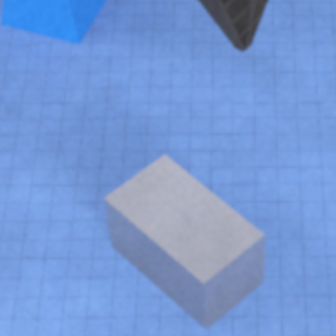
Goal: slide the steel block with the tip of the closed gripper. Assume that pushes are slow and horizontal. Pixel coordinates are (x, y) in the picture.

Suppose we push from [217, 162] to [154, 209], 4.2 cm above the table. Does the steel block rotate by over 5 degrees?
Yes

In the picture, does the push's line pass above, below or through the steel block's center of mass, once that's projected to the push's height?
Above it

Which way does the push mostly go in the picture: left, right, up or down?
left
